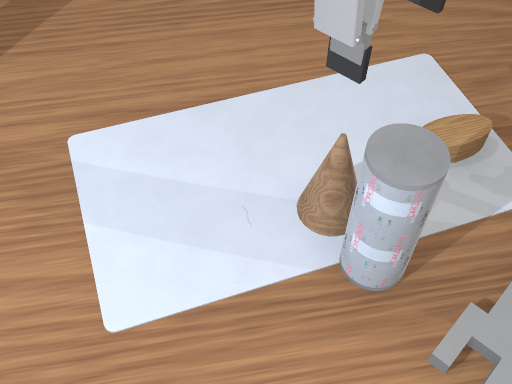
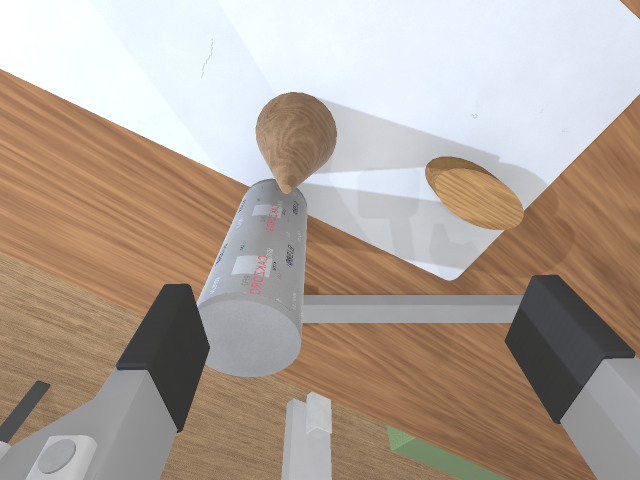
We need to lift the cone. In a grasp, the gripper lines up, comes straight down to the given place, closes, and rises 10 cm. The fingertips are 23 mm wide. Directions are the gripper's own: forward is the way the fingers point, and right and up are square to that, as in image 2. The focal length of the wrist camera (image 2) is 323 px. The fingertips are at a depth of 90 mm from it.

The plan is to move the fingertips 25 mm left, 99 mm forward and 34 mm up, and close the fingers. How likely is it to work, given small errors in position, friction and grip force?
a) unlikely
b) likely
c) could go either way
a

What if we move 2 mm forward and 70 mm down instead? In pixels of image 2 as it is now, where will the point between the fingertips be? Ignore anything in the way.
(350, 435)

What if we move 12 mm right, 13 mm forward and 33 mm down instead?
(382, 350)

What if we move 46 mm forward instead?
(345, 230)

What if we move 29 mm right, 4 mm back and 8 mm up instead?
(475, 300)

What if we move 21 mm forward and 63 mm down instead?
(347, 381)

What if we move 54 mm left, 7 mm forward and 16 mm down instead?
(189, 337)

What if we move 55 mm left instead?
(160, 319)

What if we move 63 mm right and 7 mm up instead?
(593, 291)
